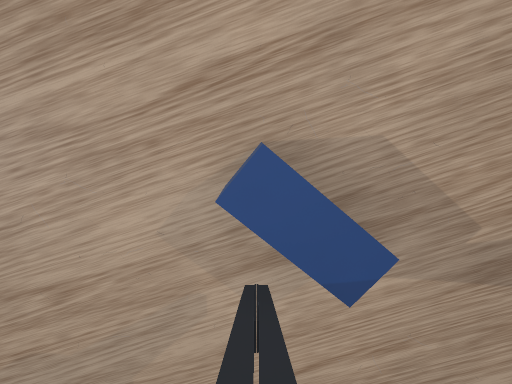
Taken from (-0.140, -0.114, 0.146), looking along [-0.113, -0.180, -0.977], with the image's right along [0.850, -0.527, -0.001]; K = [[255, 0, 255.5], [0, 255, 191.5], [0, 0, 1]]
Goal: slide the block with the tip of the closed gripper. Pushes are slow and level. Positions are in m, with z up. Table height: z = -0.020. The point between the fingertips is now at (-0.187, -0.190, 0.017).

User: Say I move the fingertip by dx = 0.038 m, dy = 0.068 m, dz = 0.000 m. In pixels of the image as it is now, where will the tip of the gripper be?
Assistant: (250, 161)

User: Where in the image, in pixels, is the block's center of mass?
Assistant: (302, 218)

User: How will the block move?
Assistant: It slides, and turns clockwise by about 30° (seen from above).
